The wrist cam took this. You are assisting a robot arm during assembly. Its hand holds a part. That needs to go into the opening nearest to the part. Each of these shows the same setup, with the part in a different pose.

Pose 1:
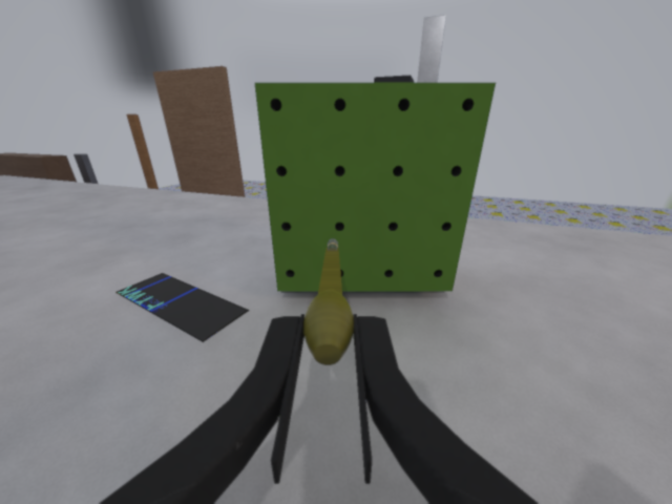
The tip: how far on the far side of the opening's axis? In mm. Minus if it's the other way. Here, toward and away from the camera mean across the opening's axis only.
1.6
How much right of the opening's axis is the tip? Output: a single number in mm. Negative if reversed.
-3.2
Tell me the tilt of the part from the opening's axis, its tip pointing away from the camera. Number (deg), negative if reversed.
0.0
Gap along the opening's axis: 18.9 mm

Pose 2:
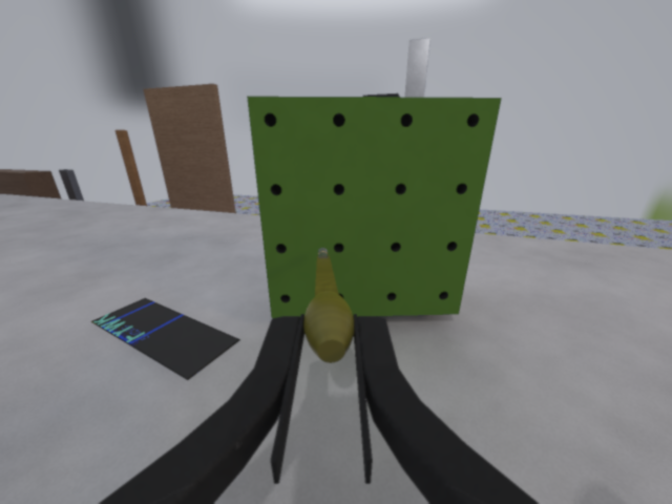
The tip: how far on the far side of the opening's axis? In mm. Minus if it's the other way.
-0.2
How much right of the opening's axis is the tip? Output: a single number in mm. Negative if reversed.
-7.6
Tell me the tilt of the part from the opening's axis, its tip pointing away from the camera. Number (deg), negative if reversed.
1.7
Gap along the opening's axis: 5.6 mm

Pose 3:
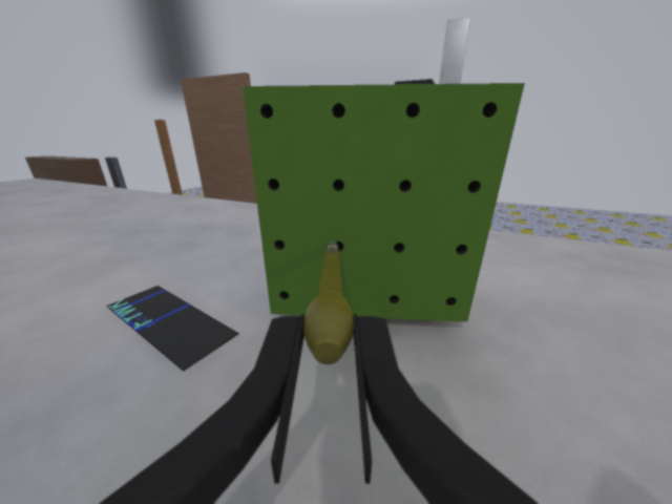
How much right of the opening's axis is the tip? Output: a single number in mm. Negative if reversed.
-2.6
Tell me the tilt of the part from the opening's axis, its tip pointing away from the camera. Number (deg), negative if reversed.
1.4
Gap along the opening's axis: 0.8 mm

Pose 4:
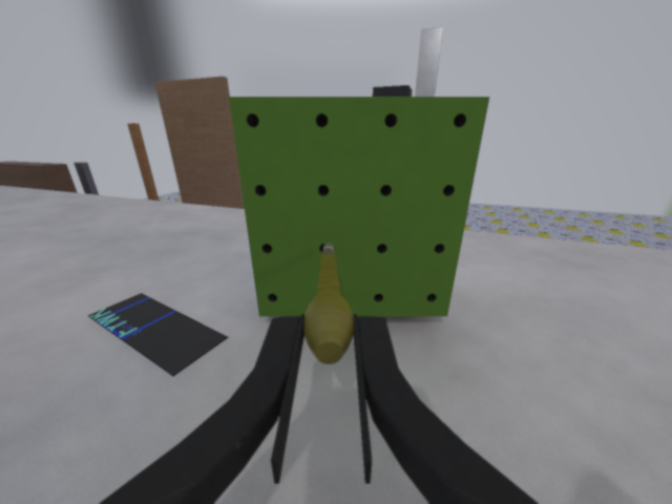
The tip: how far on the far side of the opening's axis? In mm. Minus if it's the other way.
-3.0
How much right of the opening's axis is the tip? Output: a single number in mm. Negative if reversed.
1.8
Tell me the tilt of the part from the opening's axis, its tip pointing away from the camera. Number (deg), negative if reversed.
0.8
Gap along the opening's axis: 5.2 mm

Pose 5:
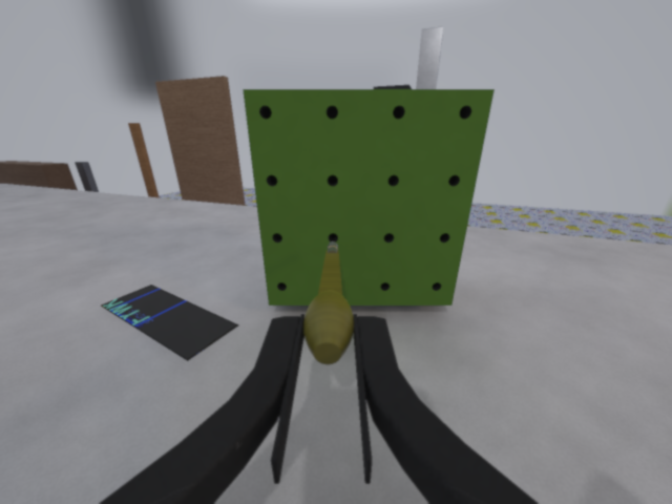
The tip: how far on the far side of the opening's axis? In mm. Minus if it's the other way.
0.0
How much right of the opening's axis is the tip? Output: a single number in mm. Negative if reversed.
0.0
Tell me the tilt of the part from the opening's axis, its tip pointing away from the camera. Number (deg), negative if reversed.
0.0
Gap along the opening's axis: 10.9 mm

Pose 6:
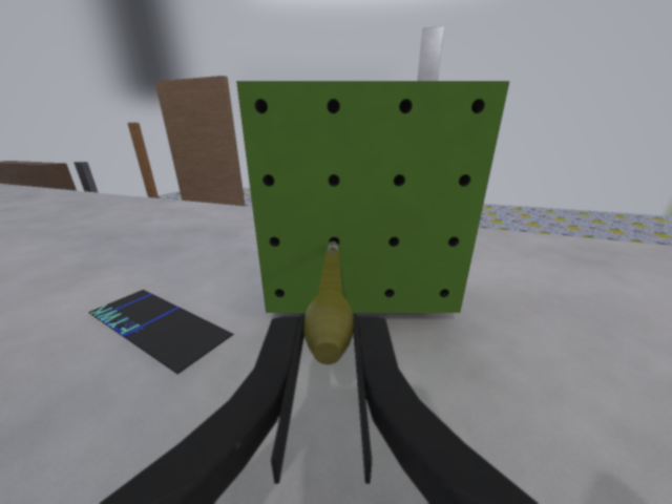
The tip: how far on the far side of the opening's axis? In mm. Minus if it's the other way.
1.4
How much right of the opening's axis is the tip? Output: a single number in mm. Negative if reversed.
-0.6
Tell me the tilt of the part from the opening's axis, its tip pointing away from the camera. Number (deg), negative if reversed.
0.0
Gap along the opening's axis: 2.0 mm

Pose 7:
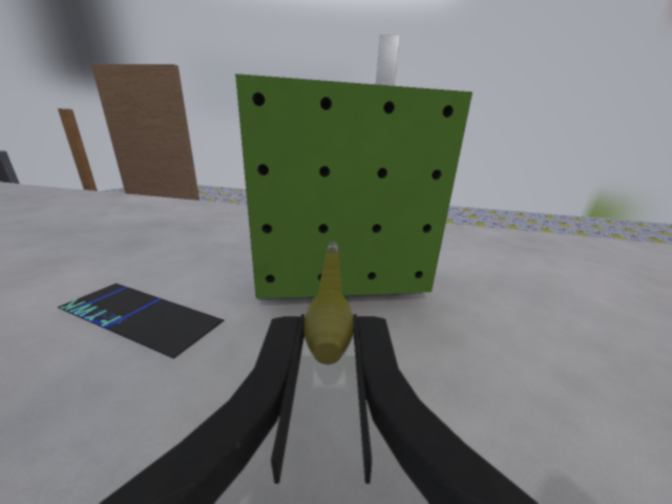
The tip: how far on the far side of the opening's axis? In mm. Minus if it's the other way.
4.2
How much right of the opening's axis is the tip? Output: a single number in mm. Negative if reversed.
1.8
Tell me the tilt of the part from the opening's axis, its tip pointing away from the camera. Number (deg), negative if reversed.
2.3
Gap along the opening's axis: 15.1 mm

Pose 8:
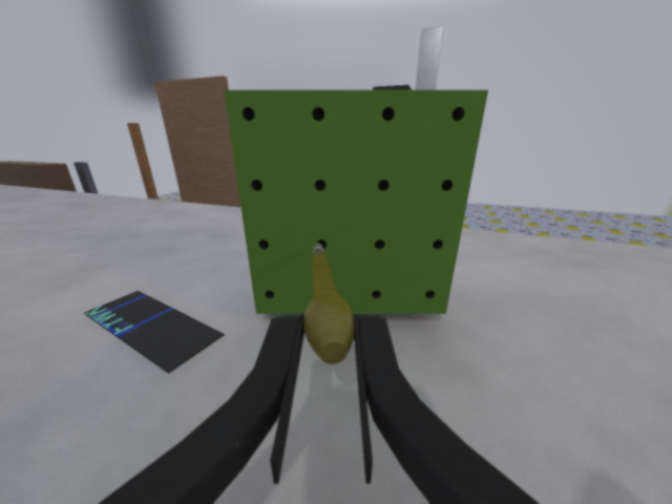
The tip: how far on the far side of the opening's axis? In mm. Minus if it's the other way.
-0.3
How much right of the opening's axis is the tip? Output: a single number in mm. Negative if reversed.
-1.7
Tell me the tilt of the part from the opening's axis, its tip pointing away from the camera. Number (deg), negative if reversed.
1.8
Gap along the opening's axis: 5.1 mm
